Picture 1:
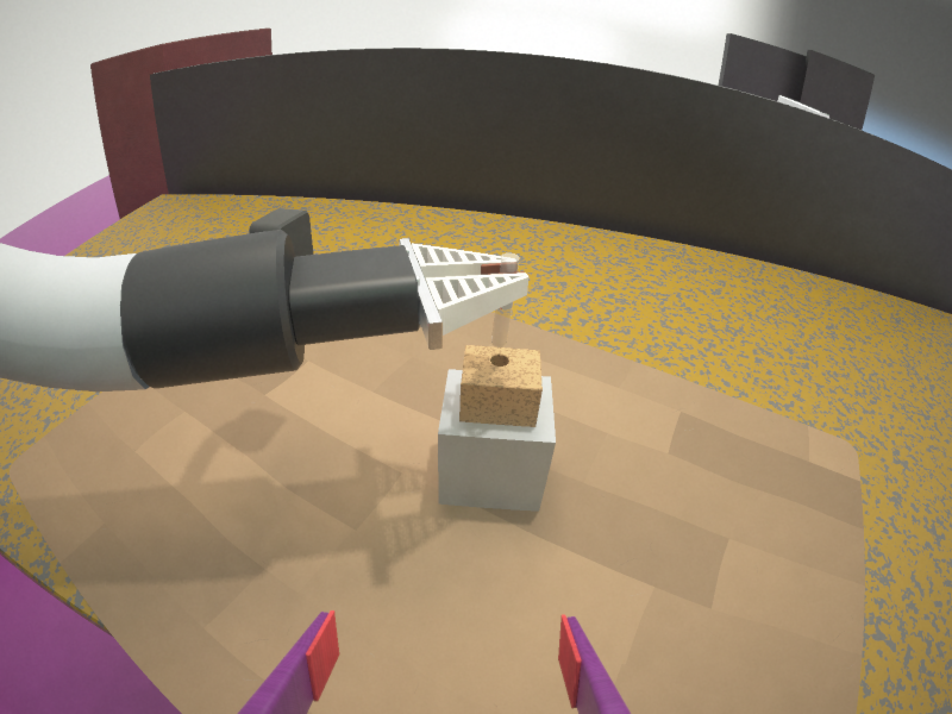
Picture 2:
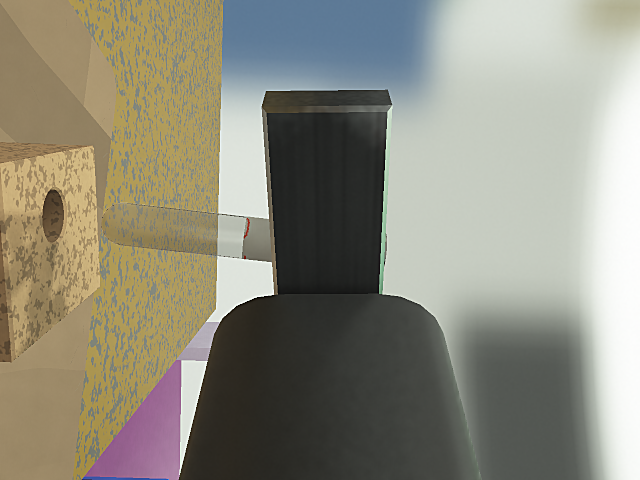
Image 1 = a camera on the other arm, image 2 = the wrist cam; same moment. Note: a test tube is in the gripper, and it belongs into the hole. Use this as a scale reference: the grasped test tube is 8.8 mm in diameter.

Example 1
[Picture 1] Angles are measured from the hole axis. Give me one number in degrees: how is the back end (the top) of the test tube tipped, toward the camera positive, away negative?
+5°
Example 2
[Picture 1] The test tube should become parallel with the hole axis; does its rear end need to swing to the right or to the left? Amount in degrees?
2° left
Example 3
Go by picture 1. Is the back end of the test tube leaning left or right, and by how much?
Right, 2°
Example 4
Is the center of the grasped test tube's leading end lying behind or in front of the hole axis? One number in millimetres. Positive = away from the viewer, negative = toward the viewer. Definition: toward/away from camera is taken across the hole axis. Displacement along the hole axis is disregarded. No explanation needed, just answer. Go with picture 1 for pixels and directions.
-0.5
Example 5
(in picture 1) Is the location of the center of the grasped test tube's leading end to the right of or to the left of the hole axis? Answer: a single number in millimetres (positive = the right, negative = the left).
-1.5
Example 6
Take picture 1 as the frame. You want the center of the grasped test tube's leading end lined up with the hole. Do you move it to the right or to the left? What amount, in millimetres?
1.5 mm right
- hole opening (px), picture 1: [499, 359]
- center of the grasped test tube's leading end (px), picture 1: [498, 346]
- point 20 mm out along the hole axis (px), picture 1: [502, 331]
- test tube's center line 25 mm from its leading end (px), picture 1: [503, 310]
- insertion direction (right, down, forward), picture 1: [-0.05, 0.79, 0.61]
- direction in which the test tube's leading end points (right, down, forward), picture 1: [-0.08, 0.73, 0.68]
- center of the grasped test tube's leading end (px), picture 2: [102, 221]
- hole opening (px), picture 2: [55, 216]
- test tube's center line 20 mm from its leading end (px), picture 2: [200, 232]
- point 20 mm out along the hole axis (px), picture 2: [152, 219]
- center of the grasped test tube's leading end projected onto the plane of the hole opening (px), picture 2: [52, 219]
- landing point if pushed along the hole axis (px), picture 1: [497, 360]
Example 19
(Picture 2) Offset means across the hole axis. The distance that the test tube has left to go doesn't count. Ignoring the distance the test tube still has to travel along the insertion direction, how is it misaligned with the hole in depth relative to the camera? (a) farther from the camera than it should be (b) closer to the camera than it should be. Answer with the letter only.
b
